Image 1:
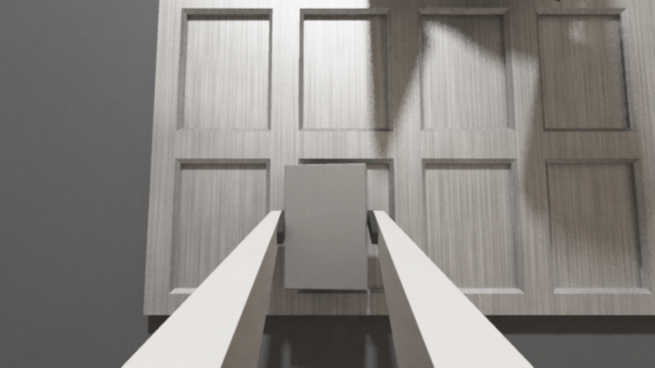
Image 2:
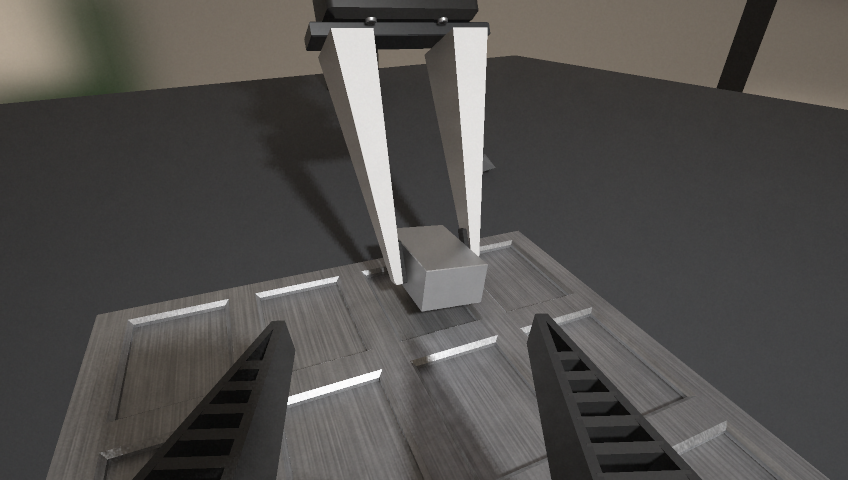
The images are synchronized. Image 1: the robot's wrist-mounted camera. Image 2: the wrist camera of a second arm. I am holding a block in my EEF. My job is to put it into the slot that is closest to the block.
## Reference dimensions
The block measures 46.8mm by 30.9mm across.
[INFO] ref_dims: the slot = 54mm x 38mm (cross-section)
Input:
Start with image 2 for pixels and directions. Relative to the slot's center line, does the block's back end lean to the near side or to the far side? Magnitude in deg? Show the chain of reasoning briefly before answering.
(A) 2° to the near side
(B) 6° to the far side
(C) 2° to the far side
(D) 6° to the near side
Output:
Leading end at [430, 282]
20 mm back along its center line: [435, 246]
If it were straight, that would be at [432, 248]
The difference has a component of 2.3 px to the far side
At about 1.07 px/mm, that's 2.3 / 1.07 = 2.1 mm
Its back end leans asin(2.1 / 20) = 6° that way, so its leading end points to the near side
So: B
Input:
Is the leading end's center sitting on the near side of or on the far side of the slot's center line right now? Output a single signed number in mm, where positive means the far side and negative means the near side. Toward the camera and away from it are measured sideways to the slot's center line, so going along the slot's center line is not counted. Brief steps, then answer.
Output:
Leading end at [430, 282], slot at [418, 293]
Gap along the axis ≈ 4.9 mm
Pushed straight in, it lands at [430, 290]
Its miss has a component of 3.6 px to the far side
Scale that way ≈ 1.19 px/mm
Offset = 3.6 / 1.19 = 3.0 mm
So: +3.0
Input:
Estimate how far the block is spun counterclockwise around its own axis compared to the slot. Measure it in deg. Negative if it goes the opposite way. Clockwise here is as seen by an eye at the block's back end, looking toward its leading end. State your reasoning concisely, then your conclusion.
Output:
Across its leading end, its midline runs from [402, 286] to [457, 278]
Matched to the slot, that would run from [402, 286] to [457, 278]
So it's rolled about 0°
So: 0
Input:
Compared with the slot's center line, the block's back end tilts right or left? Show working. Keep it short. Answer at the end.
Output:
Leading end at [430, 282]
20 mm back along its center line: [435, 246]
If it were straight, that would be at [432, 248]
The difference has a component of 3.1 px right
At about 2.08 px/mm, that's 3.1 / 2.08 = 1.5 mm
Its back end leans asin(1.5 / 20) = 4° that way, so its leading end points left
So: Right
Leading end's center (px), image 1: [330, 224]
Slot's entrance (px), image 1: [346, 224]
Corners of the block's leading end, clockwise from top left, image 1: [294, 169], [367, 168], [368, 281], [294, 280]
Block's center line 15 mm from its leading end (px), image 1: [326, 225]
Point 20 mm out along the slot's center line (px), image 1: [348, 222]
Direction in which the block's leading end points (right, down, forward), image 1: [0.11, 0.06, 0.99]
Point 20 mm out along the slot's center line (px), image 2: [419, 259]
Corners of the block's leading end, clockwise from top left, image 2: [386, 264], [438, 258], [480, 302], [421, 312]
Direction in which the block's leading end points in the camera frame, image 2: [-0.11, 0.91, 0.41]
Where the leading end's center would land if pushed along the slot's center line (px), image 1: [330, 225]
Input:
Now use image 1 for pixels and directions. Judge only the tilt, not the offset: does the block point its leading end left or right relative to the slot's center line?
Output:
Right
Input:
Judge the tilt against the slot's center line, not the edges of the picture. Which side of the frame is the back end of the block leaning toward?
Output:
Left
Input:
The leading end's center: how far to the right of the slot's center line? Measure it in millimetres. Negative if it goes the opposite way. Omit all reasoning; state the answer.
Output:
-6.8
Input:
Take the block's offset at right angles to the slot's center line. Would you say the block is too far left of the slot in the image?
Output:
Yes
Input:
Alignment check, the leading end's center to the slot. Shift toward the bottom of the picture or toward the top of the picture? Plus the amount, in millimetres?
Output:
Up, 0.2 mm
